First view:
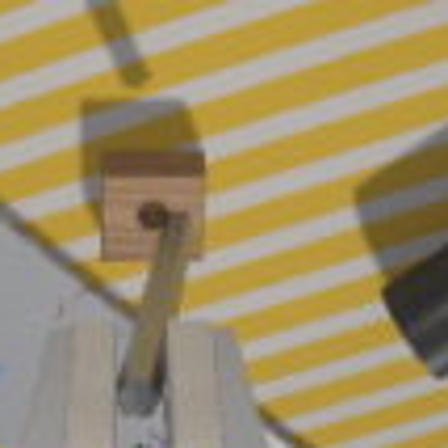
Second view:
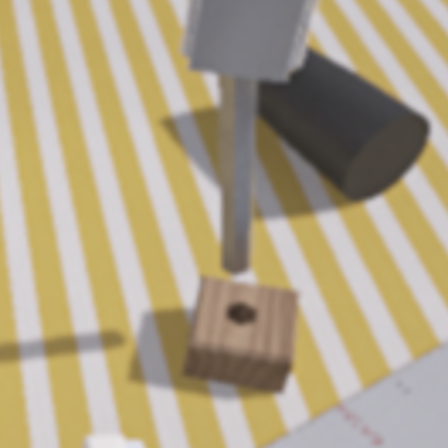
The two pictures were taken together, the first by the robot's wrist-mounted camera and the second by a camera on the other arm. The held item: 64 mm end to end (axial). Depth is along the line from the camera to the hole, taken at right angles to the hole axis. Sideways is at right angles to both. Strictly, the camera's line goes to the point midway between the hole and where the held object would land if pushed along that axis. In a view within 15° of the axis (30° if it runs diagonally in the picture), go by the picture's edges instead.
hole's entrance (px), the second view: [241, 313]
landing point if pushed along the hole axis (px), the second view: [229, 295]
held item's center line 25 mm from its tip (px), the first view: [166, 277]
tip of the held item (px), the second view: [236, 266]
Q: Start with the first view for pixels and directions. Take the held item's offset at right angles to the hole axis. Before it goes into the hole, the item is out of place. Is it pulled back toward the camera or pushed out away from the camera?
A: Pulled back
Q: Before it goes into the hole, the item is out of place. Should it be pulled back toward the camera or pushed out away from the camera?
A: Pushed out
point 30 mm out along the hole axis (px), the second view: [273, 193]
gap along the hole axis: 0.81 cm
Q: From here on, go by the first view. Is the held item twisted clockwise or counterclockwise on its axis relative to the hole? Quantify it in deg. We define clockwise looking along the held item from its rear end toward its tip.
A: Unclear from this view: probably between 14.0° clockwise and 17.0° counterclockwise. I'd look again from closer, or from another side.
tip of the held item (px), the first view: [179, 223]
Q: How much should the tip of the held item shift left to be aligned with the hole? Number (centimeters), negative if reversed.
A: 0.47
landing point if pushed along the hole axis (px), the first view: [177, 202]
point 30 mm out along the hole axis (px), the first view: [157, 304]
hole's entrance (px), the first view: [153, 215]
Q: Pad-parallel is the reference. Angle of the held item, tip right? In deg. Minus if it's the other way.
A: 7.5
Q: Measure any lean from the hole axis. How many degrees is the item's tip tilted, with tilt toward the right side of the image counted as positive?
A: 6.7°
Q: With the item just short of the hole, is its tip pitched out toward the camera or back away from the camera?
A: Back away from the camera
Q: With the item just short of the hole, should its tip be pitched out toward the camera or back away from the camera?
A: Out toward the camera
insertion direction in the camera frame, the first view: [0.00, -0.50, 0.87]
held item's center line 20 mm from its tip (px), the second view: [236, 192]
